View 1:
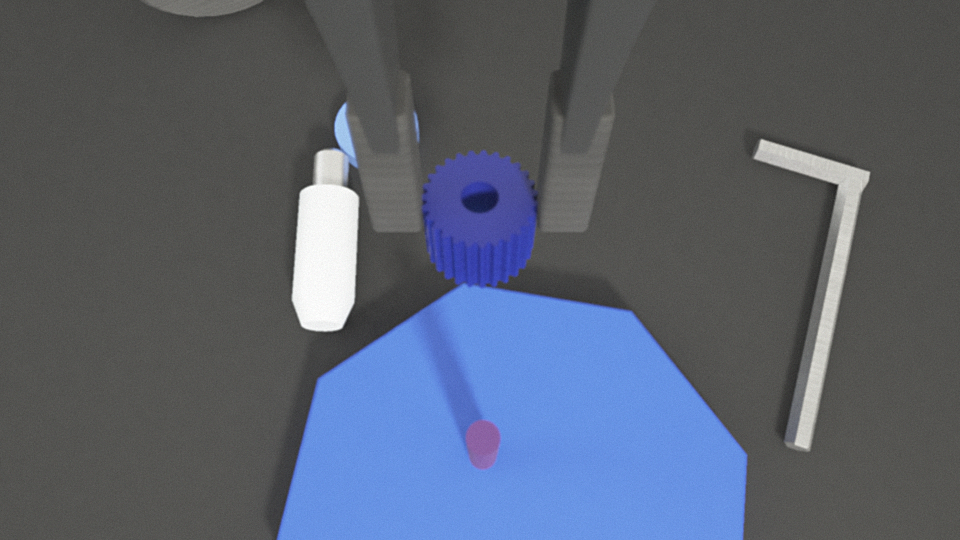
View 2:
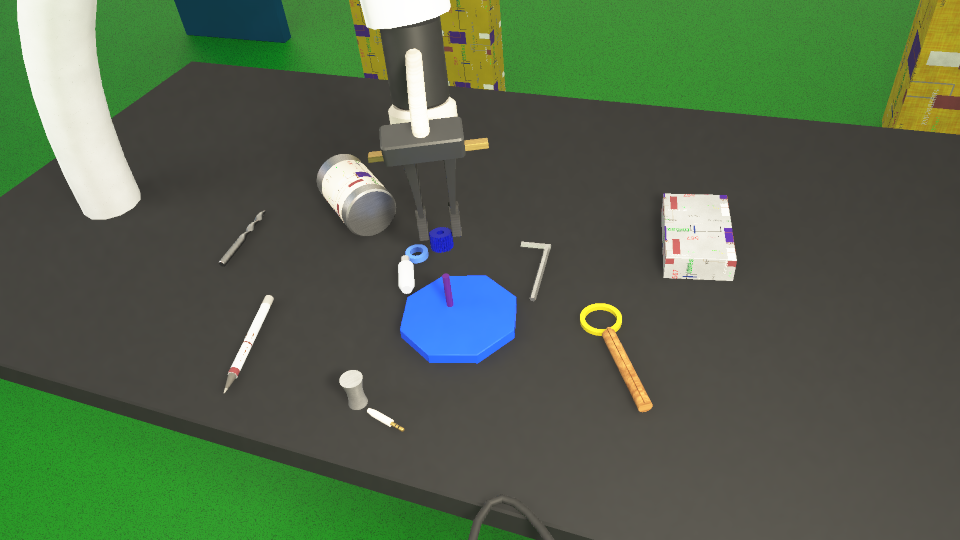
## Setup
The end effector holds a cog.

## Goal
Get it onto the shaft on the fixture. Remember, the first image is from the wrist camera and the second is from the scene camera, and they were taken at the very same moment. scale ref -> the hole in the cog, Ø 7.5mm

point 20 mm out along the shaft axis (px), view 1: (483, 424)
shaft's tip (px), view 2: (445, 275)
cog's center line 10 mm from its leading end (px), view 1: (479, 215)
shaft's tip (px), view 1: (483, 437)
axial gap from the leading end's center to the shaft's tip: 2.8 mm
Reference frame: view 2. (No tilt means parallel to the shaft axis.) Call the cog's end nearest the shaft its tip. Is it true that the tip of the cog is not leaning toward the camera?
No
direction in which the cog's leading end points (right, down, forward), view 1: [0.00, 0.48, 0.88]
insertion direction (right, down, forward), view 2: [0.09, 0.75, 0.66]
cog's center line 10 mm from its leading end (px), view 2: (441, 238)
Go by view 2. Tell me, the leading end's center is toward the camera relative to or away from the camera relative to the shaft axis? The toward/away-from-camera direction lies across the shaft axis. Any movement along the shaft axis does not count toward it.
away
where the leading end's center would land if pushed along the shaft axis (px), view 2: (442, 249)
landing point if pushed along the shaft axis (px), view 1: (479, 245)
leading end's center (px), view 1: (479, 241)
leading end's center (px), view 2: (442, 246)
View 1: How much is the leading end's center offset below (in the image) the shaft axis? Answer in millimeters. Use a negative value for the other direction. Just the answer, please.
-40.7
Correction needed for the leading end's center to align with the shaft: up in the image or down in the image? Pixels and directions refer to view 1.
down
